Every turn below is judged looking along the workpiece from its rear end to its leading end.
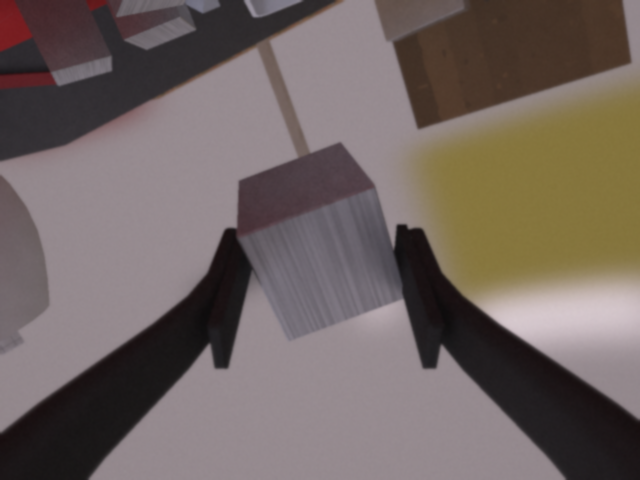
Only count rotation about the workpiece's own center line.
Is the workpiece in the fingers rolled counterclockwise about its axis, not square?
Yes
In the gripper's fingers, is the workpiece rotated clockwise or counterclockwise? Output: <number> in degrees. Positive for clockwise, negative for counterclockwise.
-19
